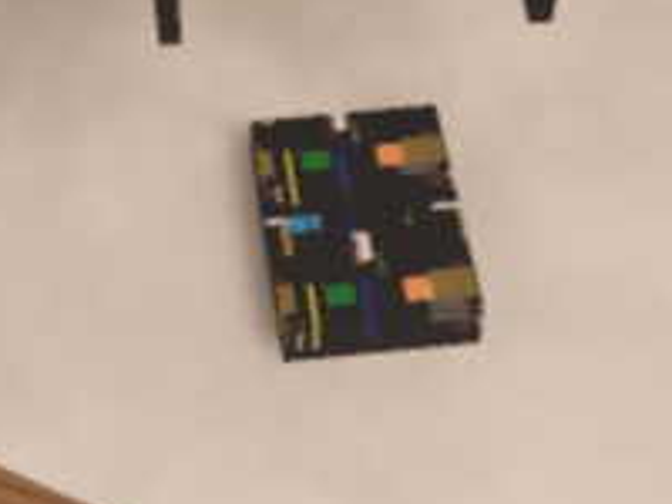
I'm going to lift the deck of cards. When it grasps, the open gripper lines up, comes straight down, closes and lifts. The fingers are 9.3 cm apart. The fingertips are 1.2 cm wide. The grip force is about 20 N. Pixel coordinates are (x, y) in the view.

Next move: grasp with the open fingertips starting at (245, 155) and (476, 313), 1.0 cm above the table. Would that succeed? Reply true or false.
false
